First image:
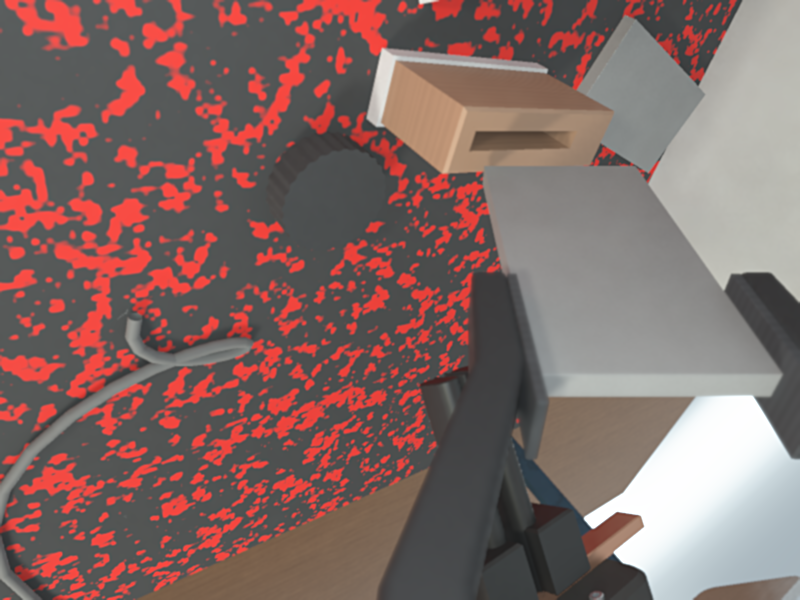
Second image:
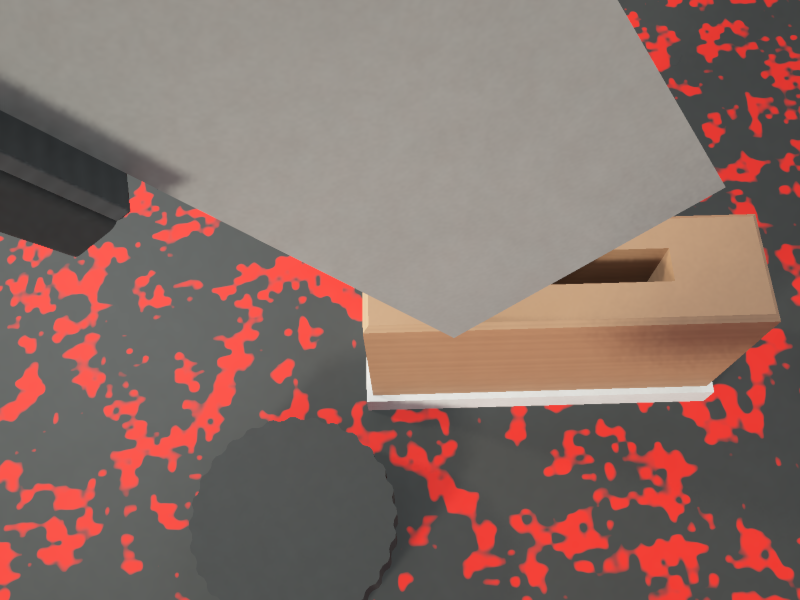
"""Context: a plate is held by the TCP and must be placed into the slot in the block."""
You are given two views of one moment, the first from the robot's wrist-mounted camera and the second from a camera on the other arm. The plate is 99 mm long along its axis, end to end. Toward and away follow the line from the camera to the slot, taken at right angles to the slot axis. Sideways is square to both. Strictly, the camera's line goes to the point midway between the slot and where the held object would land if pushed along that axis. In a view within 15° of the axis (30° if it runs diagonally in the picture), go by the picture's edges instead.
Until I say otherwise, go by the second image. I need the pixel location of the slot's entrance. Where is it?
[536, 268]
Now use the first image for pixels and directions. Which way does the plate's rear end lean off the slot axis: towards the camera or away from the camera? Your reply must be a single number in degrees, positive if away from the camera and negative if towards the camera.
-31
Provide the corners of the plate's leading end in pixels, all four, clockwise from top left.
[484, 165], [635, 165], [630, 183], [482, 183]
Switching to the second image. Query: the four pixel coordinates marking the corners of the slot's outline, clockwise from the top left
[400, 255], [669, 248], [675, 281], [401, 288]
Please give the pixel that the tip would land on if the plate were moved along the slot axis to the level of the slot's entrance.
[556, 291]
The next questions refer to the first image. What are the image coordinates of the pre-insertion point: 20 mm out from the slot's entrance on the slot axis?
[566, 167]
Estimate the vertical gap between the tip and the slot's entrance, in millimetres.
16 mm
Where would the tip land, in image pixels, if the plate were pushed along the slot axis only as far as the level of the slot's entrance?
[527, 153]
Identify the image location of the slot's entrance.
[526, 140]
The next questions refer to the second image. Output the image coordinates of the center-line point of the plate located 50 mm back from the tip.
[406, 108]
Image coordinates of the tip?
[572, 253]
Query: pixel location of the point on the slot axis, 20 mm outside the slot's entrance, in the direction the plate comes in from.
[554, 214]
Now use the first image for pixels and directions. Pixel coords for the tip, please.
[558, 174]
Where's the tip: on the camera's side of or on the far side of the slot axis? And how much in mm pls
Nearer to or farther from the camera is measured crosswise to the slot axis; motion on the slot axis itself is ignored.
Far side, 5 mm
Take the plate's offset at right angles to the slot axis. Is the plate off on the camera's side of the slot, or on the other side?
the other side
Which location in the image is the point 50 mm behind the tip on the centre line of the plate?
[595, 256]
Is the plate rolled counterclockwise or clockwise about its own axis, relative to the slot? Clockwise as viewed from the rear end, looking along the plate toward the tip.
Counterclockwise
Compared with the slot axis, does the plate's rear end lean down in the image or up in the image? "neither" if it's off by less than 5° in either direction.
Down
